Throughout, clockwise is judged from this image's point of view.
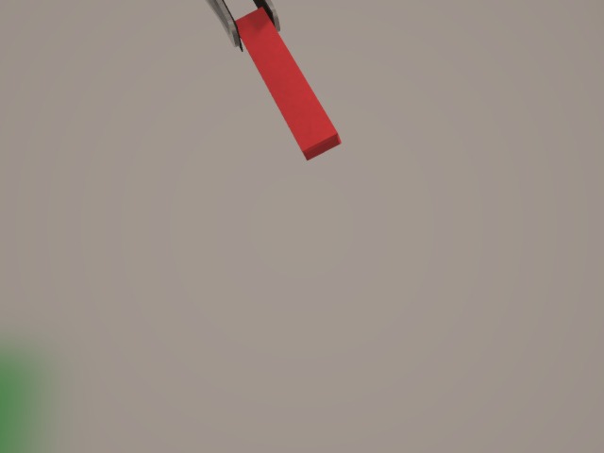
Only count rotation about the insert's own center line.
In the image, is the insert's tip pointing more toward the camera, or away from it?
toward

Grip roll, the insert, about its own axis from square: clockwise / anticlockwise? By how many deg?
anticlockwise, 10 degrees
